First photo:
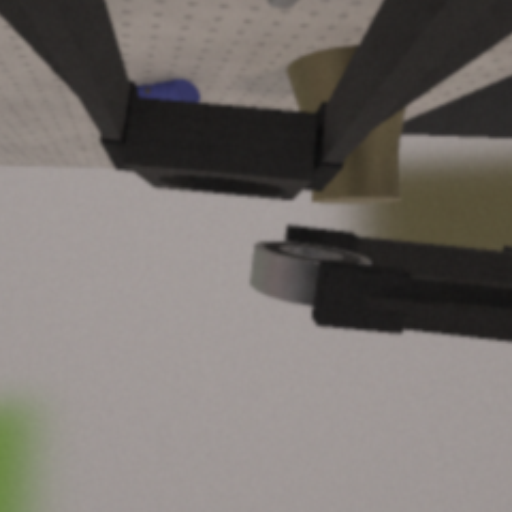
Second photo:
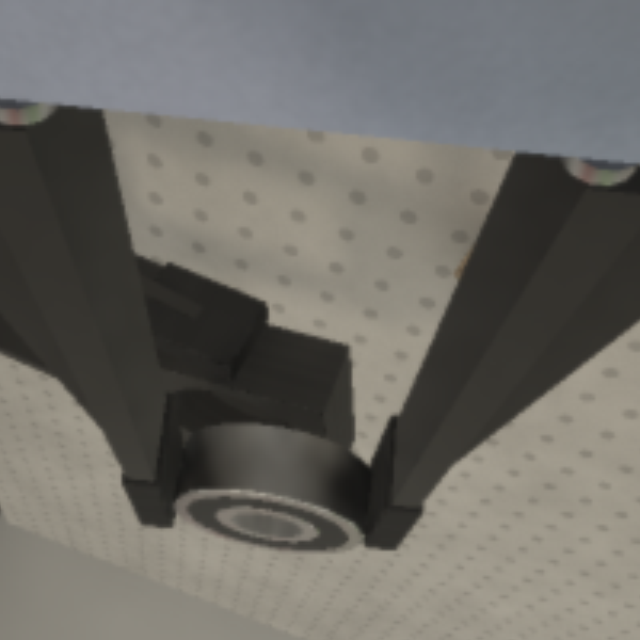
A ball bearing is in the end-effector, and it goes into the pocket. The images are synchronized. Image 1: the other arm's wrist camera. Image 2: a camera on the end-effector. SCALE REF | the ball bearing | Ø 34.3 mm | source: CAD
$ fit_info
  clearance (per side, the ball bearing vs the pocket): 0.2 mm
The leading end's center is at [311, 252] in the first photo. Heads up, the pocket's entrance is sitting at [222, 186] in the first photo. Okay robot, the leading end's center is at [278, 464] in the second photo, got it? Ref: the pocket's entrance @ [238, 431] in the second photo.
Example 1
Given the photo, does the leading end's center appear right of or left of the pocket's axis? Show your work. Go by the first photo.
Leading end at [311, 252], pocket at [222, 186]
Gap along the axis ≈ 15.0 mm
Pushed straight in, it lands at [315, 202]
Its miss has a component of 93.8 px right
Scale that way ≈ 3.52 px/mm
Offset = 93.8 / 3.52 = 26.6 mm
=> right
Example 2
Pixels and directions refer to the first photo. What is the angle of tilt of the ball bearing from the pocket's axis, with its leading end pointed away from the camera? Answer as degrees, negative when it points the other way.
-10
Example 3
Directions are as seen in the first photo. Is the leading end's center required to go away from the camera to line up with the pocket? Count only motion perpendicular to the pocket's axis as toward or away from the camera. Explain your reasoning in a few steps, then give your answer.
The first photo: leading end at [311, 252], pocket at [222, 186]
The second photo: leading end at [278, 464], pocket at [238, 431]
Let g be the gap along the axis, d the offset away from the first photo's camera, and s the offset to the right in the first photo
s ≈ 26.6 mm
In the first photo it looks 16.9 mm out along the axis: 0.99 g + 0.12 d - 0.01 s = 16.9
In the second photo it looks 9.0 mm across the axis (right is positive): 0.93 d - 0.36 s = 9.0
Solving: g = 14.9 mm, d = 20.0 mm
=> no
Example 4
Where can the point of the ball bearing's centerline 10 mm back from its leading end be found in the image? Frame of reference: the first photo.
[307, 285]
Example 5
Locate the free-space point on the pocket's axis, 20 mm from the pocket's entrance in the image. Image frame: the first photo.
[214, 261]
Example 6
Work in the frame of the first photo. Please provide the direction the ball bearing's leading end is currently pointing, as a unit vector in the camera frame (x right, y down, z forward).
[0.12, -0.99, -0.03]
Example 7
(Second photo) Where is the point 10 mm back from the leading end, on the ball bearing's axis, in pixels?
[268, 516]
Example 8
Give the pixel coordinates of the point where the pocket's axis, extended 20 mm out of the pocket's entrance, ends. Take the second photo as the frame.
[205, 511]
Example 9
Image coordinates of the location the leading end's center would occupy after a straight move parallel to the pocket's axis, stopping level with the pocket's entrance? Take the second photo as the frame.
[306, 394]
